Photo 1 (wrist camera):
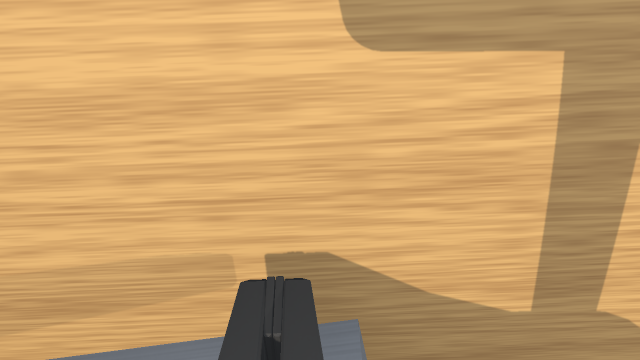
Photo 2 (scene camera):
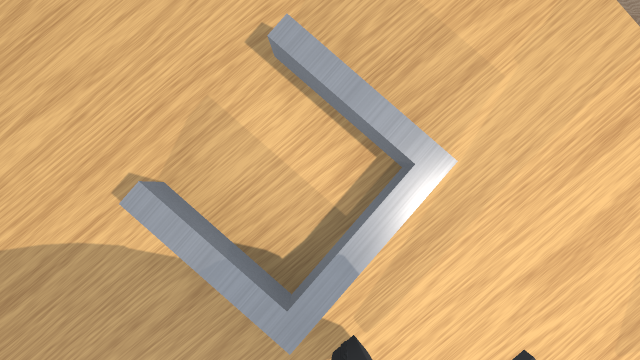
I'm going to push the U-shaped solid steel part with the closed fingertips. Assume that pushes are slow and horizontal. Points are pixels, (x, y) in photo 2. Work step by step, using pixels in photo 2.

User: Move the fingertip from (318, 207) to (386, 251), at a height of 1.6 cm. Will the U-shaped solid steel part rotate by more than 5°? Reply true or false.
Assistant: Center of mass: (311, 200)
Looking along the push, its line passes 0.1 cm right of the center of mass.
That leaves almost no lever to turn it.
Answer: false
